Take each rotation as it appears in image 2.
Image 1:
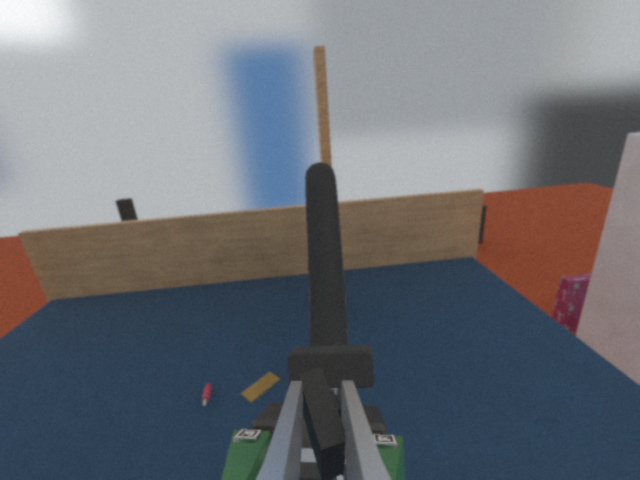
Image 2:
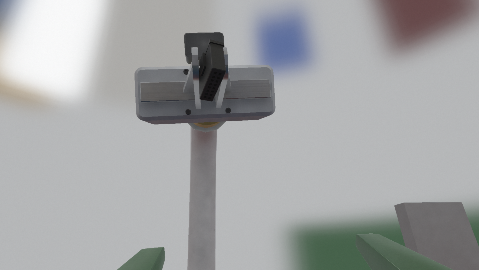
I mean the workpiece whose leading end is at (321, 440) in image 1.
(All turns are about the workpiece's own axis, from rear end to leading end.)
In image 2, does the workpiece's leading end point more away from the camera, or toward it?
Toward
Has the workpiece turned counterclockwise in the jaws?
No
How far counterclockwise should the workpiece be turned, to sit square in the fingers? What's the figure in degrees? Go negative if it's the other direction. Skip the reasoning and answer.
+18
